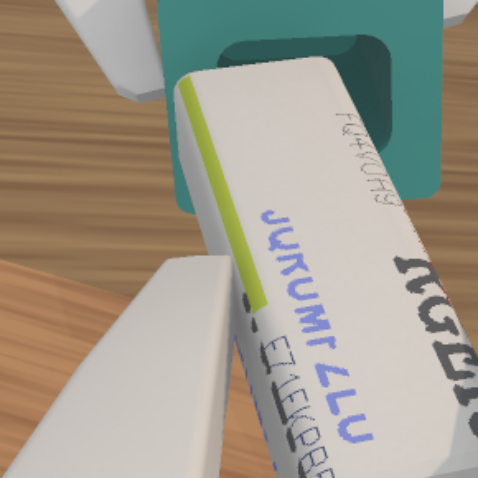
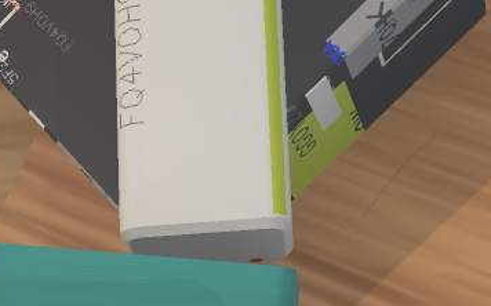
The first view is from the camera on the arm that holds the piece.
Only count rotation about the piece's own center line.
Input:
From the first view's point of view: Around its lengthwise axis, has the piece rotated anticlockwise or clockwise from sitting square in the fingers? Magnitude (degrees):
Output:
3 degrees clockwise
